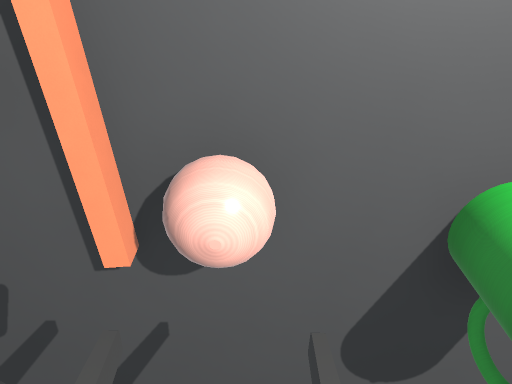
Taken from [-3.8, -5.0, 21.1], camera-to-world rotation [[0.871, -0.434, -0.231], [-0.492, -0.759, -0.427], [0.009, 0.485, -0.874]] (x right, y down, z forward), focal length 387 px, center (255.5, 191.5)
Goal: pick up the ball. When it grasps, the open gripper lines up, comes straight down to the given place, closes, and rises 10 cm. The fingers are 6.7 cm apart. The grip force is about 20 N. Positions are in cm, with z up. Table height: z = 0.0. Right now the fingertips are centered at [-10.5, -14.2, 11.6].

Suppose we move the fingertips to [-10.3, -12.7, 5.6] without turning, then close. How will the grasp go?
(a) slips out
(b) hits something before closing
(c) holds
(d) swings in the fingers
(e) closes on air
a

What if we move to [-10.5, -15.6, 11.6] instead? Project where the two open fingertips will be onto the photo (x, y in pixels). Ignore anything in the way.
[145, 362] and [325, 364]

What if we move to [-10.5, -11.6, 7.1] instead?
[113, 215] and [269, 218]

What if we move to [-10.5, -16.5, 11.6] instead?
[159, 374] and [334, 376]

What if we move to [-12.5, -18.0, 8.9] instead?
[157, 354] and [299, 356]
